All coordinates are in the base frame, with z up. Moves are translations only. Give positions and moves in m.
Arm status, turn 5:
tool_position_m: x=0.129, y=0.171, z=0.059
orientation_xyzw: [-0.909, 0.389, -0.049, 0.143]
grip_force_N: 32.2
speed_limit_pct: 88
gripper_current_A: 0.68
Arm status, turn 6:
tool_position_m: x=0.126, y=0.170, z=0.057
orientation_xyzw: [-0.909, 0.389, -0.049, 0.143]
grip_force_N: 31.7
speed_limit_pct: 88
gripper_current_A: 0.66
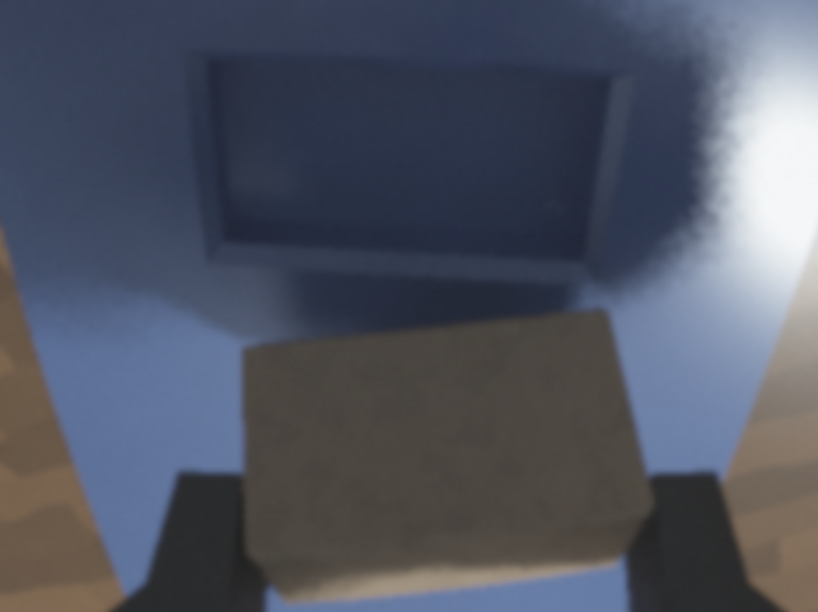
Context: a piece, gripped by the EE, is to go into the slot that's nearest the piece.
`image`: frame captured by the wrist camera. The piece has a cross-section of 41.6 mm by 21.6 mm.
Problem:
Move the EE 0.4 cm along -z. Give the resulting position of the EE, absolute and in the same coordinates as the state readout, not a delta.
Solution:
x=0.126, y=0.170, z=0.053
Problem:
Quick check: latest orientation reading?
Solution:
[-0.909, 0.389, -0.049, 0.143]
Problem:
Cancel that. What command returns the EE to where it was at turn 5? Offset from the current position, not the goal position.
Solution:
x=0.003, y=0.001, z=0.002
